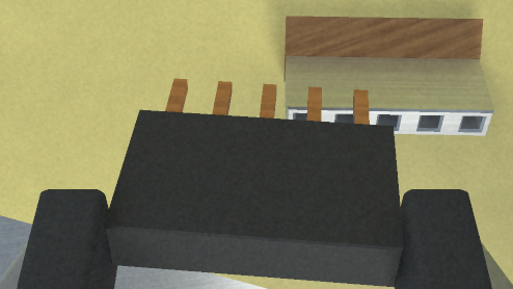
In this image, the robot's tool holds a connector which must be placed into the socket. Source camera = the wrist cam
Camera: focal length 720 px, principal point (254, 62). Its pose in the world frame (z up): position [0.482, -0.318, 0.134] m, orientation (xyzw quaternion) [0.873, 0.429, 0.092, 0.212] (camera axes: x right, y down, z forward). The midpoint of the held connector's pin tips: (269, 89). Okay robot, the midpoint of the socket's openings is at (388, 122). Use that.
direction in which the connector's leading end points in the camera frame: [0.09, -0.63, 0.77]
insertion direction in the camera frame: [0.02, -0.68, 0.73]
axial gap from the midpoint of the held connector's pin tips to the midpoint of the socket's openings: 3.1 mm
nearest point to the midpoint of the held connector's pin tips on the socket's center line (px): (390, 135)
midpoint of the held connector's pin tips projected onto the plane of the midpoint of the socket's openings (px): (270, 77)

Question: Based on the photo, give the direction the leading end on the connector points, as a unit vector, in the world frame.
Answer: [-0.13, 0.18, -0.97]

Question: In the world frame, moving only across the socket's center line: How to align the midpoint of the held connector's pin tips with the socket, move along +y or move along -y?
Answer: +y

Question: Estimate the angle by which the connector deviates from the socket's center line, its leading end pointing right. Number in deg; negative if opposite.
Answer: 3

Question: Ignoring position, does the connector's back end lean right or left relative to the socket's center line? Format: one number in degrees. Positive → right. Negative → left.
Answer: -3

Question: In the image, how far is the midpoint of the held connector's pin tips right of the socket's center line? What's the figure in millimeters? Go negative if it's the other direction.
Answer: -21.2

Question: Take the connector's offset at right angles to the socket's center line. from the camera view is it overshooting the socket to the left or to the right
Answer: to the left

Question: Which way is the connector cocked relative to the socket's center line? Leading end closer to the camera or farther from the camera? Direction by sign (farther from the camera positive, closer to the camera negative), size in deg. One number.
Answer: 4

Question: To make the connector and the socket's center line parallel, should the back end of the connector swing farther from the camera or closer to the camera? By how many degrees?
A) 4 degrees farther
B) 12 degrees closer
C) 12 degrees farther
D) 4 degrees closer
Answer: A

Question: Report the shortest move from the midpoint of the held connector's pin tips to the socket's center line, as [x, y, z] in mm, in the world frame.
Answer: [22.9, 11.0, -3.2]

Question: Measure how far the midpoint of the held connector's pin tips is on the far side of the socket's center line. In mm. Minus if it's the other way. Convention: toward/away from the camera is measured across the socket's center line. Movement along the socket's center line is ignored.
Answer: -14.4

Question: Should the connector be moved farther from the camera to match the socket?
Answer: Yes
